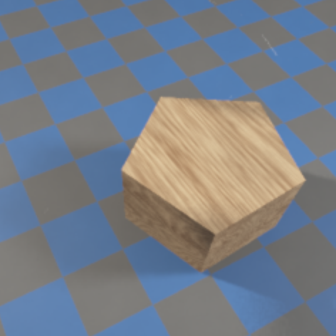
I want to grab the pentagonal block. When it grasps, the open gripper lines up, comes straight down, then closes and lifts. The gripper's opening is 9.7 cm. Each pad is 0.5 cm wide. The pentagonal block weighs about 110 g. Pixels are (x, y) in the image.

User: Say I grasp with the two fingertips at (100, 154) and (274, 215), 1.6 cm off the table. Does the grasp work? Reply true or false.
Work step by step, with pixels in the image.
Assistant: Way in: a finger hits the pentagonal block at (295, 182).
Answer: false
